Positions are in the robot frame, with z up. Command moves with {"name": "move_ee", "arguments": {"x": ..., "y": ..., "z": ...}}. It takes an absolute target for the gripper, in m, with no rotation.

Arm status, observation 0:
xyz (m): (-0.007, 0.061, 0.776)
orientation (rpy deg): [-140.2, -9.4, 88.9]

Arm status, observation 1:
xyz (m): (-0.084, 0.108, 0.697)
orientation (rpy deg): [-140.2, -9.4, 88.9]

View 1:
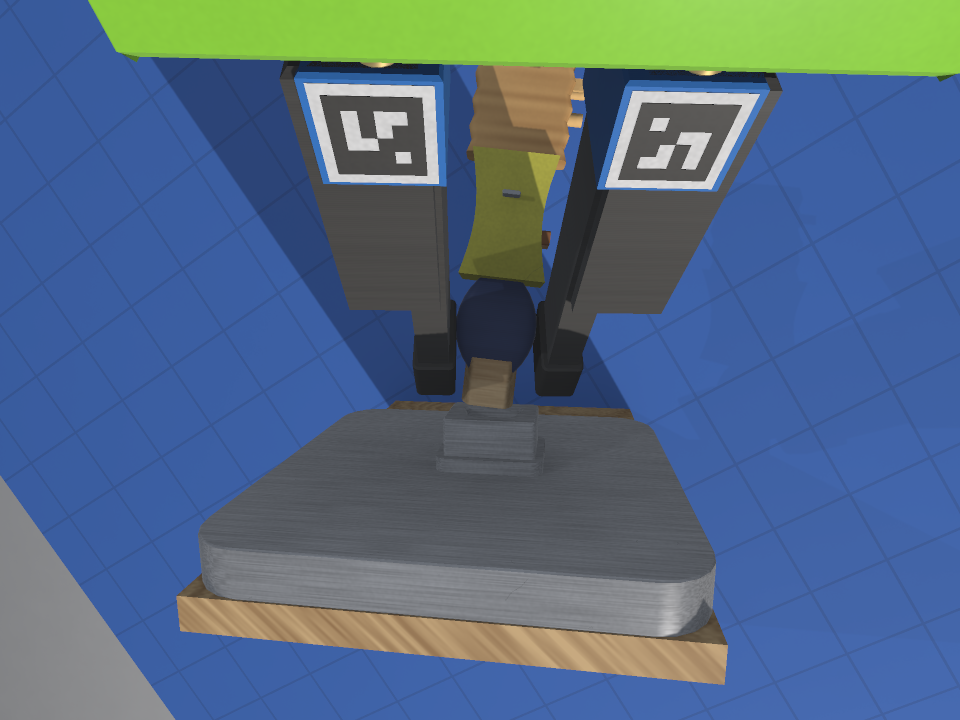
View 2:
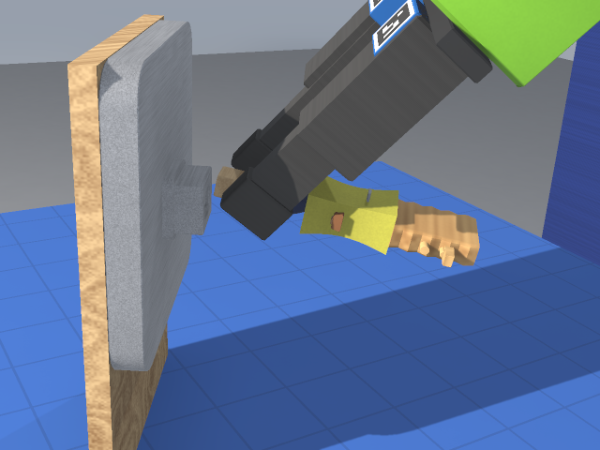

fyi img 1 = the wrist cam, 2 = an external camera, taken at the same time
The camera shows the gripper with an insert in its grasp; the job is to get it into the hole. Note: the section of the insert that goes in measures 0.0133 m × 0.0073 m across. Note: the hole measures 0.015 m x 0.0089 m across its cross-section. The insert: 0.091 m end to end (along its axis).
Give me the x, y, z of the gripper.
(-0.084, 0.108, 0.697)
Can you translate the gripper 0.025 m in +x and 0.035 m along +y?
{"name": "move_ee", "arguments": {"x": -0.059, "y": 0.143, "z": 0.697}}
